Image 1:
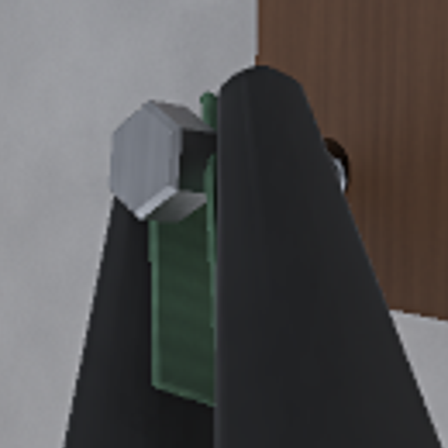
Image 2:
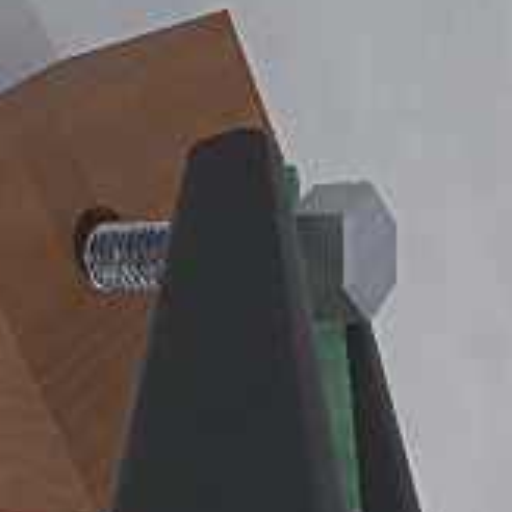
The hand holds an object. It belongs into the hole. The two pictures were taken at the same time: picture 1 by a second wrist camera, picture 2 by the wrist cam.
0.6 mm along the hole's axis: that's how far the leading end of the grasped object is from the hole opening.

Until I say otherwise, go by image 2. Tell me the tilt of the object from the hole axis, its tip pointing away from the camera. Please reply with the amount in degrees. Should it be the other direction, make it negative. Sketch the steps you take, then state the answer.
If it were straight, the object would be seen about 46° from end-on
It's seen about 54° from end-on
Its tail end leans 54 - 46 = 8° away from the camera, so its tip points towards the camera
=> -8
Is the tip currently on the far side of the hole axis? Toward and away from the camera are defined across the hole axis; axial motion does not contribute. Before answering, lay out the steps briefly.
Image 2: tip at (102, 256), hole at (103, 246)
Image 1: tip at (325, 183), hole at (326, 172)
Let g be the gap along the axis, d the offset away from image 2's camera, and s the offset downward in image 2
s ≈ 0.9 mm
In image 2 it looks -0.2 mm out along the axis: 0.71 g + 0.7 d = -0.2
In image 1 it looks 0.1 mm out along the axis: 0.75 g - 0.25 d - 0.61 s = 0.1
Solving: g = 0.6 mm, d = -0.9 mm
=> no
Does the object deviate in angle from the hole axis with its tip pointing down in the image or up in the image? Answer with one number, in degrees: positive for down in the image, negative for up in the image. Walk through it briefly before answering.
Tip at (102, 256)
20 mm back along its center line: (309, 253)
If it were straight, that would be at (287, 228)
The difference has a component of 28.0 px down in the image
At about 12.89 px/mm, that's 28.0 / 12.89 = 2.2 mm
Its tail end leans asin(2.2 / 20) = 6° that way, so its tip points up in the image
=> -6
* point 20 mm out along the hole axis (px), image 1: (167, 171)
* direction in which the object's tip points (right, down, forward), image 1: [0.76, 0.09, 0.64]
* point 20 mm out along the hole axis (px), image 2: (286, 216)
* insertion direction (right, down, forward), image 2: [-0.76, 0.11, 0.64]
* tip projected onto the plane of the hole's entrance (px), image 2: (97, 257)
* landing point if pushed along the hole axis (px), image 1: (330, 183)
